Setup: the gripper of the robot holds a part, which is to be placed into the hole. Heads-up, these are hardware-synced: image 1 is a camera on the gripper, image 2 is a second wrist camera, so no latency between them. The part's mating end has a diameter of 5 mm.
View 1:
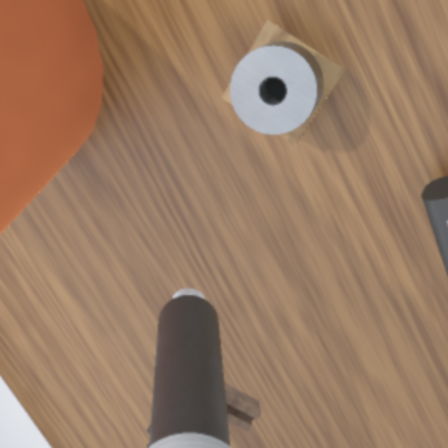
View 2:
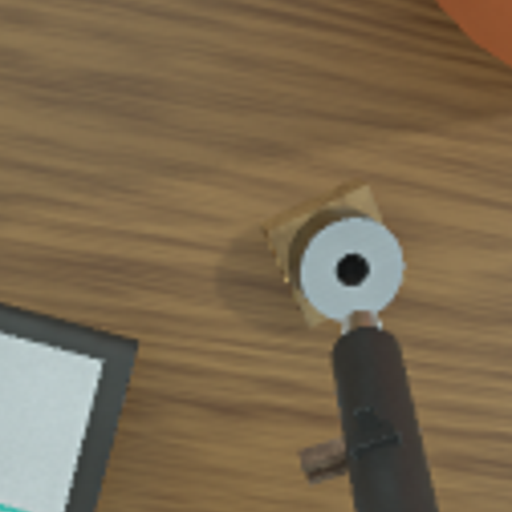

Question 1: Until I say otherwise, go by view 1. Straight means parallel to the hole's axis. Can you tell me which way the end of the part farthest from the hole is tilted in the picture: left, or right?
Right

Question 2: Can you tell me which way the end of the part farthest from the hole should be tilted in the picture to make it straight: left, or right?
Left

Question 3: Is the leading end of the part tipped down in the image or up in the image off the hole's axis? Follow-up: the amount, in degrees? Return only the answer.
Down, 0.9°

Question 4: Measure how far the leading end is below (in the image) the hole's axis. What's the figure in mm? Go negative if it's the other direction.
20

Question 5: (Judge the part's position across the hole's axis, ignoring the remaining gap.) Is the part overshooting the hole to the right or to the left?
right
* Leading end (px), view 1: (188, 303)
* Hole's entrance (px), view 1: (272, 90)
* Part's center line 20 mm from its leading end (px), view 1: (188, 367)
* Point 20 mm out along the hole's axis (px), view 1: (250, 108)
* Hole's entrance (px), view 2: (352, 270)
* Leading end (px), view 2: (360, 326)
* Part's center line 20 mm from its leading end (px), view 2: (379, 421)
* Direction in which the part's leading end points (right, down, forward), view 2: [-0.14, -0.51, 0.85]
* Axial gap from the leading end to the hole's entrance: 64 mm
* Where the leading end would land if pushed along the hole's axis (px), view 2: (251, 211)
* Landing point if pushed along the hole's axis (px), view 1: (277, 188)

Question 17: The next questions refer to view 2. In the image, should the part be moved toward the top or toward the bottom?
Bottom

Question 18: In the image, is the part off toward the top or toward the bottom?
Top

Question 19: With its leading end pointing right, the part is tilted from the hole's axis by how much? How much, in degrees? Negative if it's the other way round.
10.0

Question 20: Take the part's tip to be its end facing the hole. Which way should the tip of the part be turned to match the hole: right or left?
Left
